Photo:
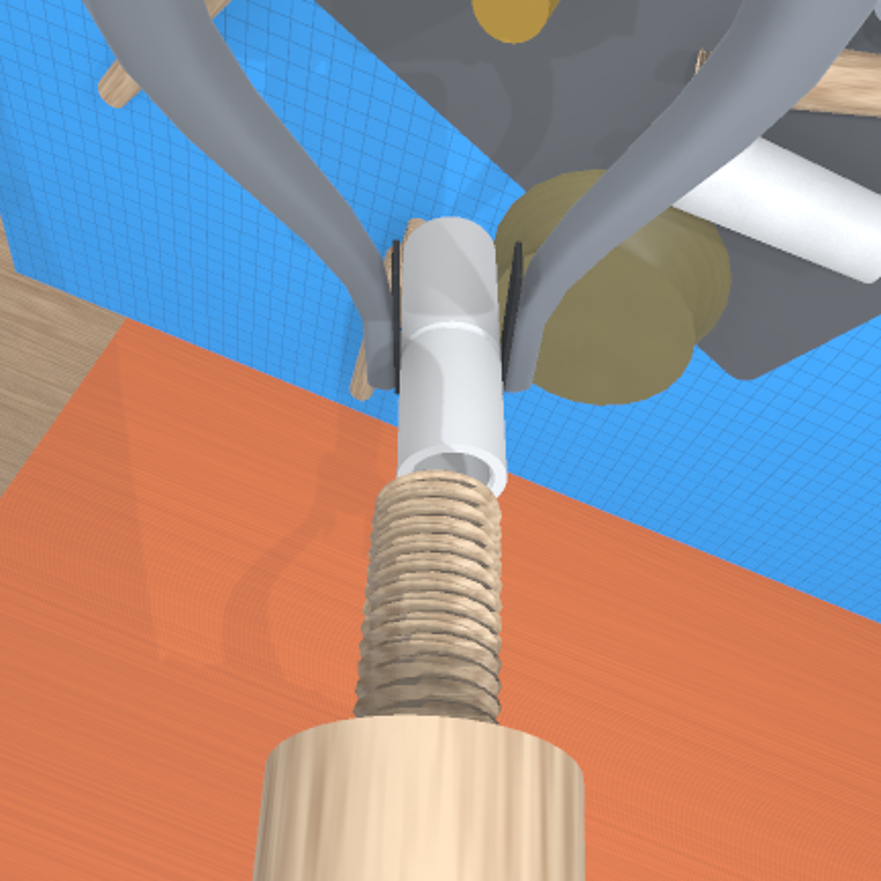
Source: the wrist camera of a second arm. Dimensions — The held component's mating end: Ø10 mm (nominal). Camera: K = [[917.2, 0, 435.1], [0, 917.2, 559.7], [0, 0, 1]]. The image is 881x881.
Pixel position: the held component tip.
[437, 507]
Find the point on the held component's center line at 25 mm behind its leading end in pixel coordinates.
[421, 828]
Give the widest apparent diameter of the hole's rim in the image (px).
77 px
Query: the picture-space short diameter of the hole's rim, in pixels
47 px
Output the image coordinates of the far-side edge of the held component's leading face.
[438, 543]
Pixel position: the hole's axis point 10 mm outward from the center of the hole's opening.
[452, 535]
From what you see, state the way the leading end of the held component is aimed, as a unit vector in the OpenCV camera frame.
[0.04, -0.83, 0.56]
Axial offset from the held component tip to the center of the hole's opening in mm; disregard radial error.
41.5 mm
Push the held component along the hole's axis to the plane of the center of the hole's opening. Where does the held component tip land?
[437, 176]
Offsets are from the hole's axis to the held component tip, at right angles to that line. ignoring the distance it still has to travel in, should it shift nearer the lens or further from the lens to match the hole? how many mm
further from the lens, 50.3 mm
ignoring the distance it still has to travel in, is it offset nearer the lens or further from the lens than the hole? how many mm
nearer the lens, 50.3 mm
